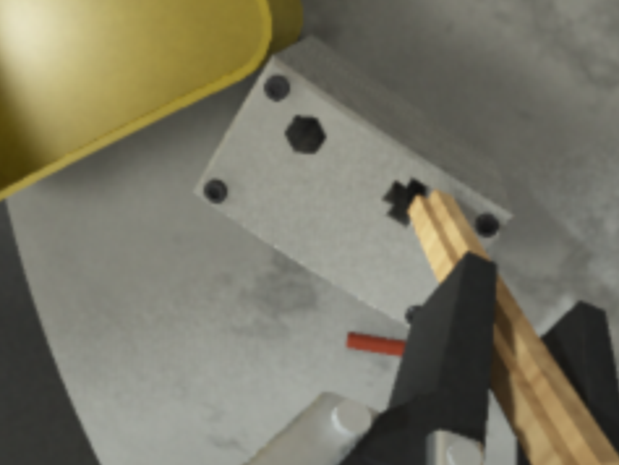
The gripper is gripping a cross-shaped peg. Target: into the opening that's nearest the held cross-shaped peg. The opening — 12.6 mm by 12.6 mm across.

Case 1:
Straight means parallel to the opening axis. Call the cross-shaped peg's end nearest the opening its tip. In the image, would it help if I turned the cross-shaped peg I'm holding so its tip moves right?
Yes
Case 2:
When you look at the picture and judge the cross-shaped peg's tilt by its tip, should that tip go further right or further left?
The tip should go further right.
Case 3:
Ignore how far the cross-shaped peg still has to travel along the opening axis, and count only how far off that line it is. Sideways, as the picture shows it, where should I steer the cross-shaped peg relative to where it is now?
Further left
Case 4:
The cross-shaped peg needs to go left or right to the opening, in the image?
Left
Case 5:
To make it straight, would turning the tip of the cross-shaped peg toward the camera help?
No
